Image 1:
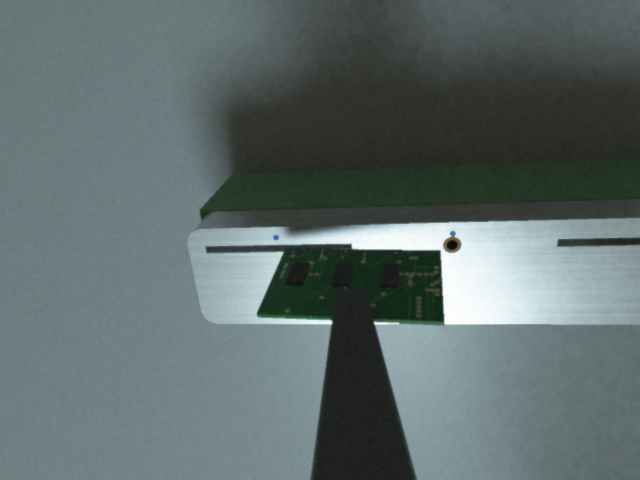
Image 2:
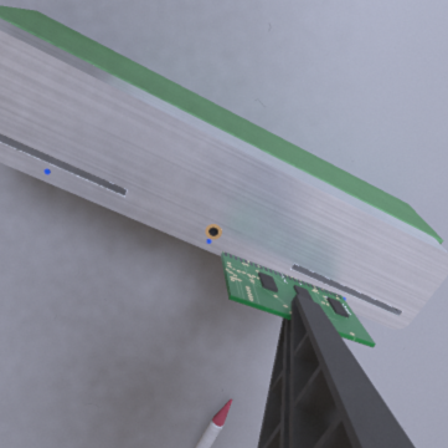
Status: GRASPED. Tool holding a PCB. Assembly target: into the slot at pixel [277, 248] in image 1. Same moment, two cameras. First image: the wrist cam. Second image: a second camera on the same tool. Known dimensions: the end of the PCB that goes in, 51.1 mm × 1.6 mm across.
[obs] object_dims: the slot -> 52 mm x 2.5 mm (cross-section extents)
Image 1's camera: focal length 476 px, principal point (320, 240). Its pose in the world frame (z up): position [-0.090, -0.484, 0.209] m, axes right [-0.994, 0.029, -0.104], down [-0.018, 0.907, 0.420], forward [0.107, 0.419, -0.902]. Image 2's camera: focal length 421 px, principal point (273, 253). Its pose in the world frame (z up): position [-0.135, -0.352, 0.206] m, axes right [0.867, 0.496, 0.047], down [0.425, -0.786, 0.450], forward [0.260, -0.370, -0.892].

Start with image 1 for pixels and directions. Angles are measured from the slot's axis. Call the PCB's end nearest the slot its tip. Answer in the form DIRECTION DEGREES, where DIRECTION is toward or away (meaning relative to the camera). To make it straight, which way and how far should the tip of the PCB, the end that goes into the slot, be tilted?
away 8.4
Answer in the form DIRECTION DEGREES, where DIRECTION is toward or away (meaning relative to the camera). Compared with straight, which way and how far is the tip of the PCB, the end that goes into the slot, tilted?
toward 8.4
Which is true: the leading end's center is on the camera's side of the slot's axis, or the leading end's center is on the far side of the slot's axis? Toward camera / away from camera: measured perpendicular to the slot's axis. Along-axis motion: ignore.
camera's side
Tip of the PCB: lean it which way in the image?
Left
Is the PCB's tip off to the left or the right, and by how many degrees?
The right, 2.7°
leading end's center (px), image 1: (360, 250)
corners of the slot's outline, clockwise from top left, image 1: (205, 246), (351, 243), (351, 250), (206, 253)
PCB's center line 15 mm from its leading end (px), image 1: (355, 277)
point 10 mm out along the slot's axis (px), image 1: (271, 261)
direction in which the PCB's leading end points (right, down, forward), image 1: [0.18, -0.53, 0.83]
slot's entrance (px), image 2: (348, 291)
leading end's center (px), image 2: (284, 275)
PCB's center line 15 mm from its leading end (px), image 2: (293, 294)
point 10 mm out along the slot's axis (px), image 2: (354, 304)
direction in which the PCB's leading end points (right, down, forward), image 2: [-0.18, -0.38, 0.91]
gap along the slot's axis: 0.0069 m
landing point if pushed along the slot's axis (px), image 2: (282, 267)
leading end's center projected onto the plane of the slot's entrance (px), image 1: (361, 241)
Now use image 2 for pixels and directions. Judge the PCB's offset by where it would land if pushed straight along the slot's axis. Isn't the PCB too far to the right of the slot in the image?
No
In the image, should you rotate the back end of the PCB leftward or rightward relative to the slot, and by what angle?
Leftward, 8.6°
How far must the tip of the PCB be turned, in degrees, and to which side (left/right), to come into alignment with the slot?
8.6 degrees, right
